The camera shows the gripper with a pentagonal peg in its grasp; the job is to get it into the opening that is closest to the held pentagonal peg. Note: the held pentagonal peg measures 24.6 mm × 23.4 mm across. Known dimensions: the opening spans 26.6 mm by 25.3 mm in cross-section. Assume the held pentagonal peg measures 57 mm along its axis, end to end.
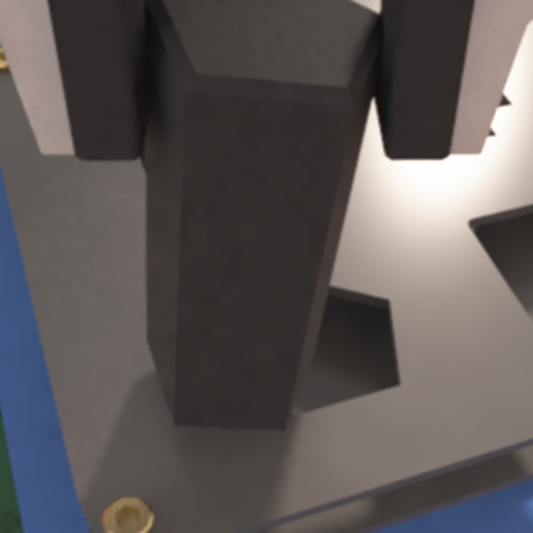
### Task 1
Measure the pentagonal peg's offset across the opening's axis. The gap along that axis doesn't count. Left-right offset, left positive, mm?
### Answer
13 mm
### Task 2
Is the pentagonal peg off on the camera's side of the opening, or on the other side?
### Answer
the camera's side
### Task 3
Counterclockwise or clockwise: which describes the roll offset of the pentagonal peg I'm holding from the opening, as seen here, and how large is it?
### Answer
Clockwise, 18°.
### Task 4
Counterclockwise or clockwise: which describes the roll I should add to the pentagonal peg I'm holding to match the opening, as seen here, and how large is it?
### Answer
Counterclockwise, 18°.
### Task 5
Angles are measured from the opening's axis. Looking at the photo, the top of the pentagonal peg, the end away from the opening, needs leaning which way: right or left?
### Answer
left
